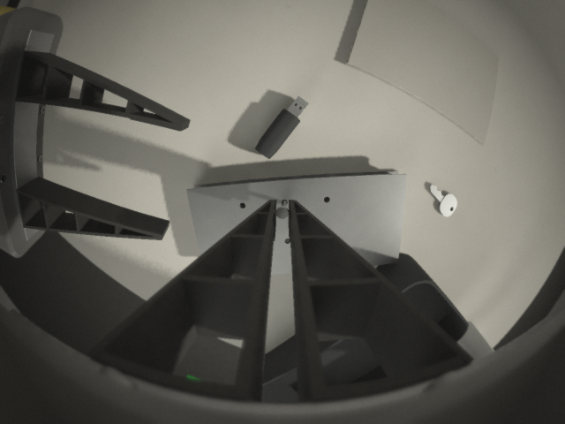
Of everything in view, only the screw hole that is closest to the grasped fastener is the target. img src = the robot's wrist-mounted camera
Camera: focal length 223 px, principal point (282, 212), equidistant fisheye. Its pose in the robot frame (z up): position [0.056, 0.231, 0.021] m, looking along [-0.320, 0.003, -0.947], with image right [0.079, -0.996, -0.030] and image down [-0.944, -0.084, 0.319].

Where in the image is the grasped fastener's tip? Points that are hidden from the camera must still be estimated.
(284, 203)

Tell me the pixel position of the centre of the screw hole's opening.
(284, 202)

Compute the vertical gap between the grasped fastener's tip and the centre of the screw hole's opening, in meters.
0.0002 m

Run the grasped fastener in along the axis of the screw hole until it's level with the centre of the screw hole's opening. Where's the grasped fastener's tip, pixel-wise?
(284, 203)

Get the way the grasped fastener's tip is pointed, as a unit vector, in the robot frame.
[0.00, -0.04, -1.00]

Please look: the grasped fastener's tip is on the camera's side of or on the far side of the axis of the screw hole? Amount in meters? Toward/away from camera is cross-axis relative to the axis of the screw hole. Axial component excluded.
Far side, 0.0003 m

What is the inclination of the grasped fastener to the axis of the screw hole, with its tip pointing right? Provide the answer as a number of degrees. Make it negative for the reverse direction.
+3

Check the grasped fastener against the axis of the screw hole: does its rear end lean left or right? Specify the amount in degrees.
Left, 3°

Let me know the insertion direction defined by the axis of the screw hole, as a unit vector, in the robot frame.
[0.00, 0.00, -1.00]
